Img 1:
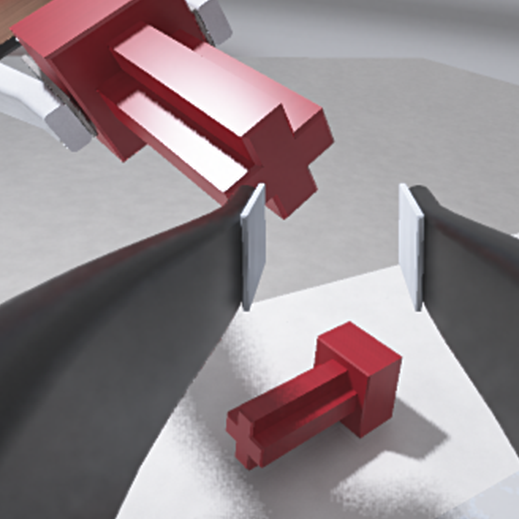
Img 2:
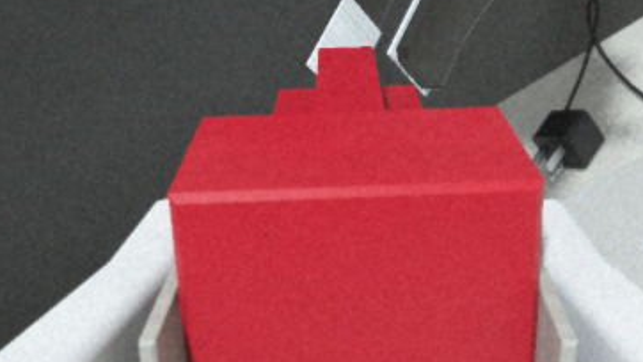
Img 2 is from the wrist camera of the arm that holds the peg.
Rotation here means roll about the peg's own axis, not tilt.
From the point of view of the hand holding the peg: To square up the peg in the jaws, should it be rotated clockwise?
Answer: Yes
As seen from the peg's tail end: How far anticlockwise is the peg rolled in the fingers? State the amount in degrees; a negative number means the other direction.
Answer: 2
